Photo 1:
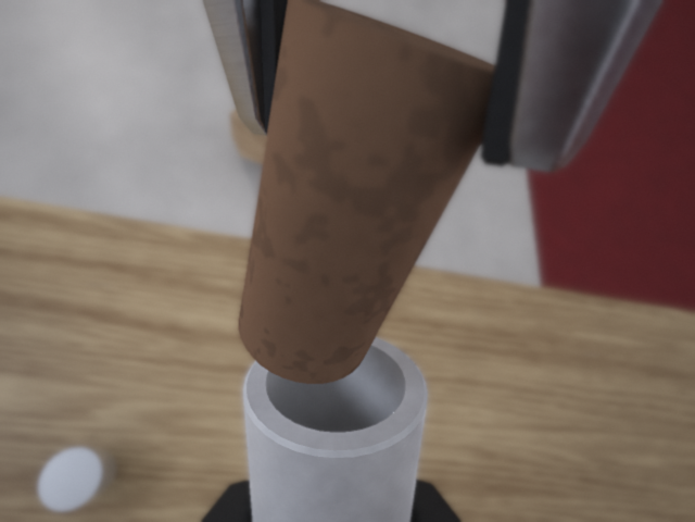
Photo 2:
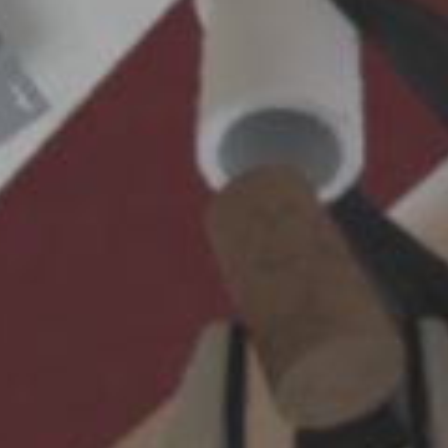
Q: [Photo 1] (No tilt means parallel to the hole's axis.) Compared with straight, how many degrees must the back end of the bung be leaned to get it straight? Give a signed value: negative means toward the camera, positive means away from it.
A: +13°
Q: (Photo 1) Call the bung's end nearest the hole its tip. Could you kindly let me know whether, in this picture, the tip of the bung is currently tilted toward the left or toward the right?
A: The tip is tilted toward the left.
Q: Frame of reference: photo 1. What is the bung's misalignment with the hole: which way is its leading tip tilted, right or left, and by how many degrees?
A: Left, 14 degrees
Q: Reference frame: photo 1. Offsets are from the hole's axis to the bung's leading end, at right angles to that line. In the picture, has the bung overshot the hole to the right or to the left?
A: It has overshot to the left.
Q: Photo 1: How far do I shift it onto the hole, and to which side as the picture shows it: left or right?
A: 3.3 mm to the right
